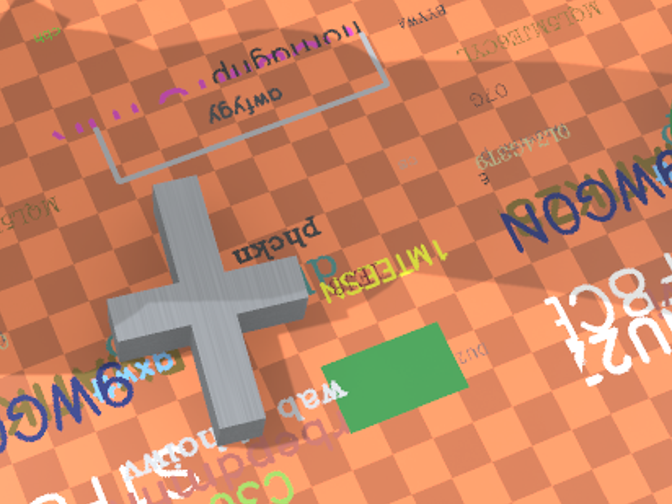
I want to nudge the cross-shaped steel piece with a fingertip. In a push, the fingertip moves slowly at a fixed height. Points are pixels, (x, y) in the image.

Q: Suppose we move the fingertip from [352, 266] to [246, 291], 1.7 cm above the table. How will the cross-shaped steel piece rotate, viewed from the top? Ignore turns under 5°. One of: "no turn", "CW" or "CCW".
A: no turn

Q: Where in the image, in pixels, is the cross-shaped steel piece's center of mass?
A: [207, 309]

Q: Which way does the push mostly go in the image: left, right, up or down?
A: left
